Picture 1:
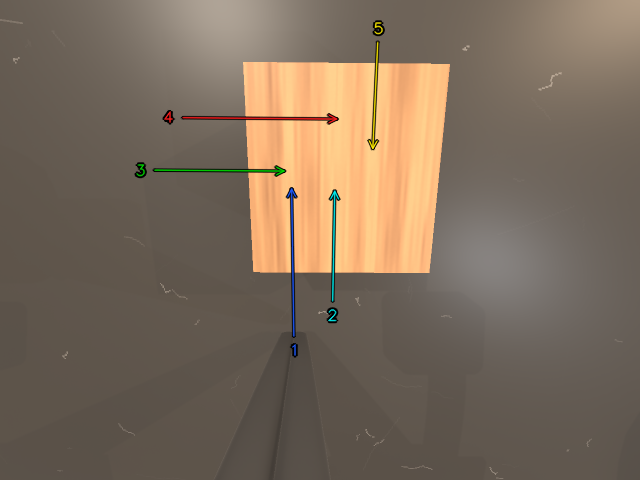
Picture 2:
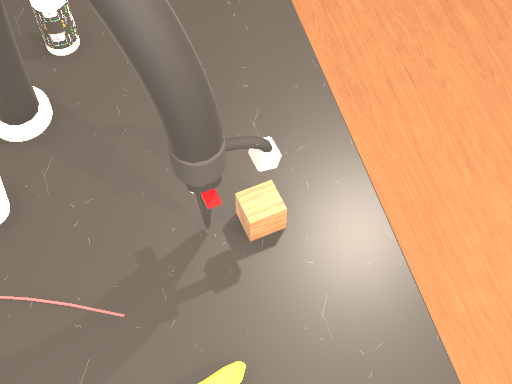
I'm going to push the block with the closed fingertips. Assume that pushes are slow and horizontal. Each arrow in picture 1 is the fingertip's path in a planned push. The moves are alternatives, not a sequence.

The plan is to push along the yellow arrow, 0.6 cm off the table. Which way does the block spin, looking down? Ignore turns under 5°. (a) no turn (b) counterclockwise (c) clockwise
c

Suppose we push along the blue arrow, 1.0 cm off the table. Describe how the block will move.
It slides, and turns clockwise by about 20° (seen from above).

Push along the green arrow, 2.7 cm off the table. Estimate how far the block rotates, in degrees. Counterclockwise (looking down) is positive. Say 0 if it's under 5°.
0

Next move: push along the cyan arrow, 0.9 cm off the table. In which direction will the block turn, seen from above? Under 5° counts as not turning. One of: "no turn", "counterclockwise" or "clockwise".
no turn
